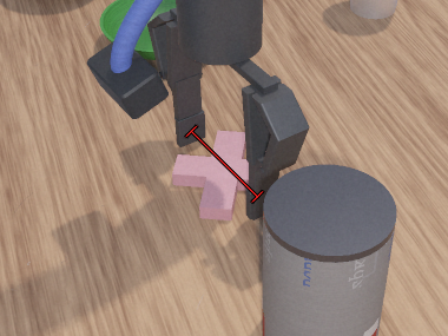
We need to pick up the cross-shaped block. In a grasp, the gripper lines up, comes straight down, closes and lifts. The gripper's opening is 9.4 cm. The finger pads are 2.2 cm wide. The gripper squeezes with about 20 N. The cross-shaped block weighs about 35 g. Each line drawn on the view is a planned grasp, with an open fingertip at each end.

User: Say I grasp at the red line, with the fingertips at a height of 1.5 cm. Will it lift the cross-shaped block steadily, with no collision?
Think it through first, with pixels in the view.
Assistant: Open fingertips: (191, 131) and (257, 196)
Way in: clear.
Between the pads: nothing. They close 0.4 cm short of it.
Answer: No.
